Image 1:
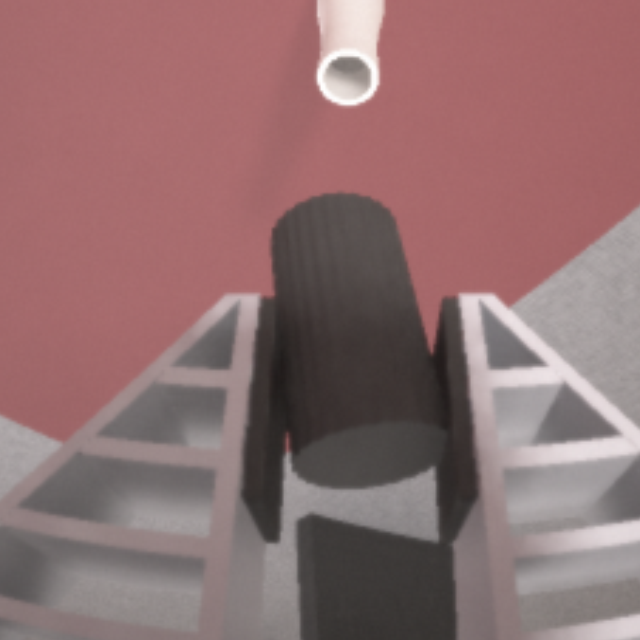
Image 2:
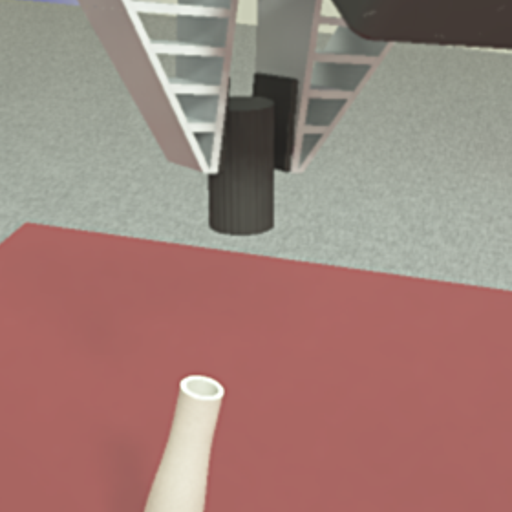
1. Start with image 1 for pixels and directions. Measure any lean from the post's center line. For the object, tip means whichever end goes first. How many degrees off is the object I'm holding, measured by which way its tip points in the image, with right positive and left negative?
-9°

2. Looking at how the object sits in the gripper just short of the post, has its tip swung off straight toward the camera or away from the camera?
Its tip has swung 10° toward the camera.

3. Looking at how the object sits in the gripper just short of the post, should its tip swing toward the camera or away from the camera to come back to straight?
Its tip should swing 10° away from the camera.

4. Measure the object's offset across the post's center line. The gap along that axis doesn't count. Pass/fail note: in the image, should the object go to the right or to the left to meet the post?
To the right

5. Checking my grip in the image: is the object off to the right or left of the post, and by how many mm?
Left, 1.0 mm

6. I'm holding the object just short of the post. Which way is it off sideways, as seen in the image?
Left.
